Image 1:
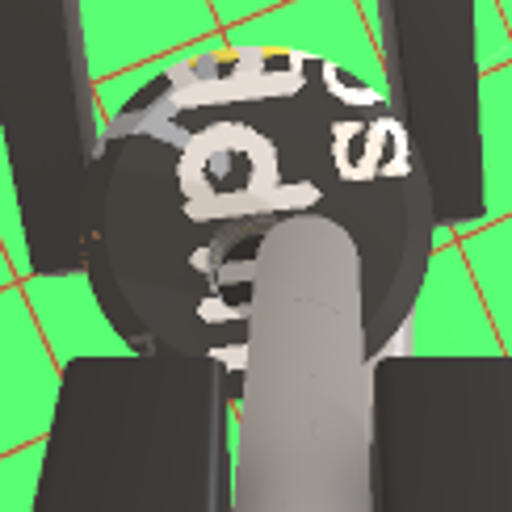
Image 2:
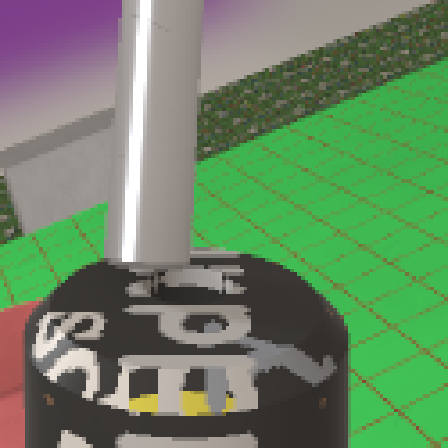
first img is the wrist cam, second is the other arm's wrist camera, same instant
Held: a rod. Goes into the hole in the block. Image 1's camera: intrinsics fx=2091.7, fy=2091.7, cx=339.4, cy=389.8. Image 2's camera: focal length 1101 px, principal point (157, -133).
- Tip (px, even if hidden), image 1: (307, 262)
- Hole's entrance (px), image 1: (258, 265)
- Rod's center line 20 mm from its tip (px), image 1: (305, 345)
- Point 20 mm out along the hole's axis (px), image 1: (255, 252)
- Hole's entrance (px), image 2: (188, 284)
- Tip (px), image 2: (146, 266)
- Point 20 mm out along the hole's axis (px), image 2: (187, 69)
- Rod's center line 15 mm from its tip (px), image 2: (156, 101)
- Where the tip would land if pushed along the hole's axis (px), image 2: (146, 282)
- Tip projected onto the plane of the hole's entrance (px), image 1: (307, 263)
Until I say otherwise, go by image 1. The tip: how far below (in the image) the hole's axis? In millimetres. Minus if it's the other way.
0
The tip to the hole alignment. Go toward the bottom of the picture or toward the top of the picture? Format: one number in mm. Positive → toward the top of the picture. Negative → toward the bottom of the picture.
0
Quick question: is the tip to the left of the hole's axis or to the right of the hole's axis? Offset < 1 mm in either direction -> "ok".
Right
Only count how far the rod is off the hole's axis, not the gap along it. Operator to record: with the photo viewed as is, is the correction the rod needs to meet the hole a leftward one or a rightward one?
Leftward
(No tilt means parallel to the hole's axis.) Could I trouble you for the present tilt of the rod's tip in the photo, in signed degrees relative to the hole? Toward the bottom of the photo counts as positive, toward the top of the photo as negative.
-20°
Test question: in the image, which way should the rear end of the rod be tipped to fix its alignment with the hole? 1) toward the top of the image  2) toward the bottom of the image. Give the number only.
1
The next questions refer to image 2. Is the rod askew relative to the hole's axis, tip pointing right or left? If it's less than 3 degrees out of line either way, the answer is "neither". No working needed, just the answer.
Left
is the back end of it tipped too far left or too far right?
right
